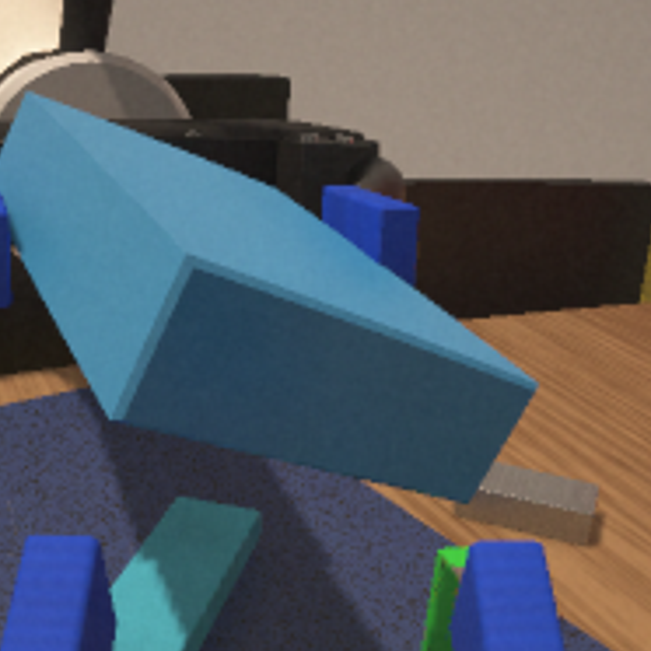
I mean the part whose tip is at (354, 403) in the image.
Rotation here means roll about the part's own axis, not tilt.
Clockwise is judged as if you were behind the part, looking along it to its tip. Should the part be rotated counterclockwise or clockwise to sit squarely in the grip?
clockwise
